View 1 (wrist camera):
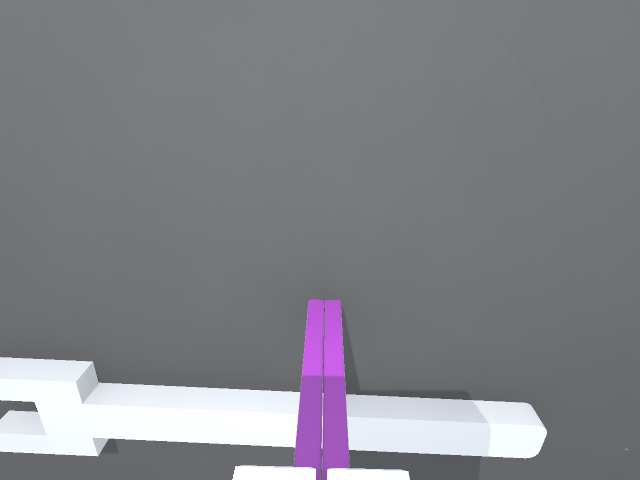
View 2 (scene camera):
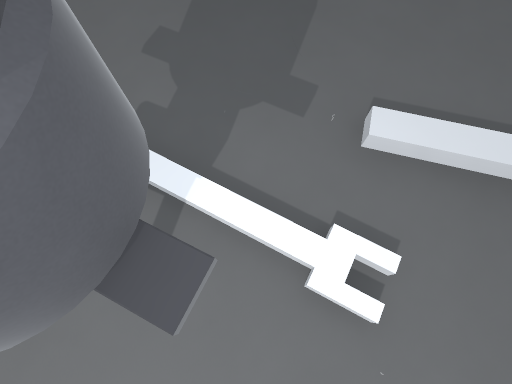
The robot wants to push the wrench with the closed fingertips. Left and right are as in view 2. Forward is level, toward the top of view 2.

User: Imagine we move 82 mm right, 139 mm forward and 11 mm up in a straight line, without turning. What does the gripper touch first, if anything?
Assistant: The wrench
